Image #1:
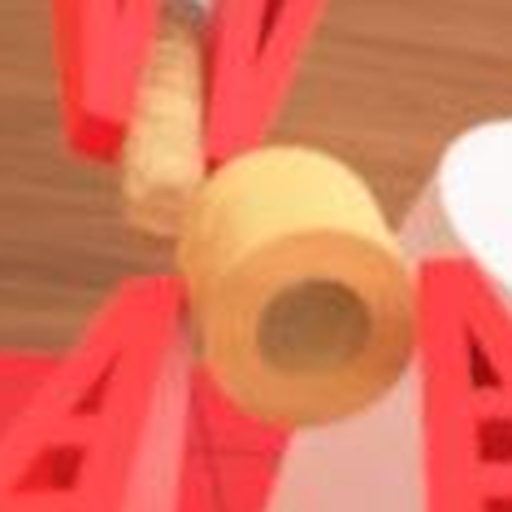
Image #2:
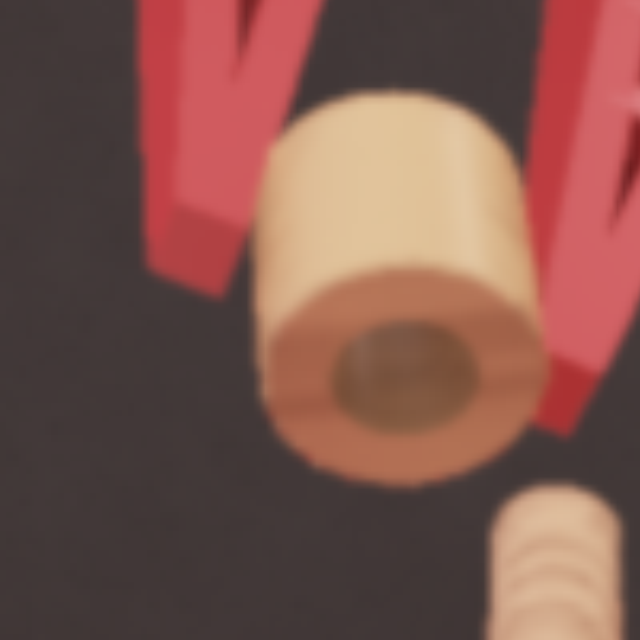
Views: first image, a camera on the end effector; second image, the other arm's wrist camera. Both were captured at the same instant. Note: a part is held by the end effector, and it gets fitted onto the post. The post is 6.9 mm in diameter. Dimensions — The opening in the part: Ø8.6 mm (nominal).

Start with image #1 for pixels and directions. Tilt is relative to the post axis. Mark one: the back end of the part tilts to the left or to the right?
right
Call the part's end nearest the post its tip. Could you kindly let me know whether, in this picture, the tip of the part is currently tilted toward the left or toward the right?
The tip is tilted toward the left.
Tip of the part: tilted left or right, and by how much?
Left by 7°
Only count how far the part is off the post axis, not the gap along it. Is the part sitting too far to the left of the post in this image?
No
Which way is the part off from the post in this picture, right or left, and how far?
Right, 9.4 mm
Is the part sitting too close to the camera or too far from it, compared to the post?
Too close
